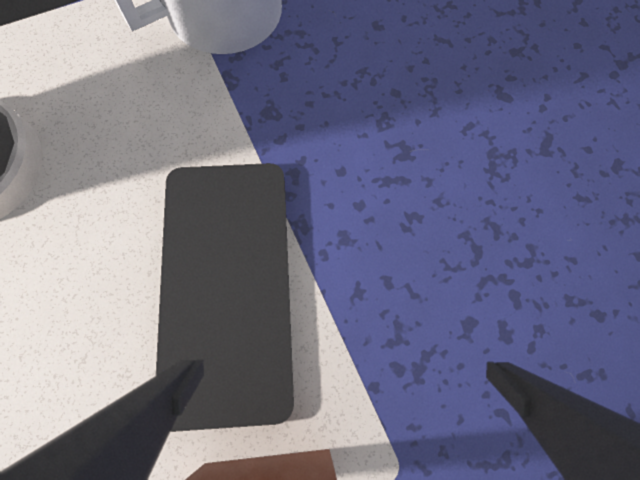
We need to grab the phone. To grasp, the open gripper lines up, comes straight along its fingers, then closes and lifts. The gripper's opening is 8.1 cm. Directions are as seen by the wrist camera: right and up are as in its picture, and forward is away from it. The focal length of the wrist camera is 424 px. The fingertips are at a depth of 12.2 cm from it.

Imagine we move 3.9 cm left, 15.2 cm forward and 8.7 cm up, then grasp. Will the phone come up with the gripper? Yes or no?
No
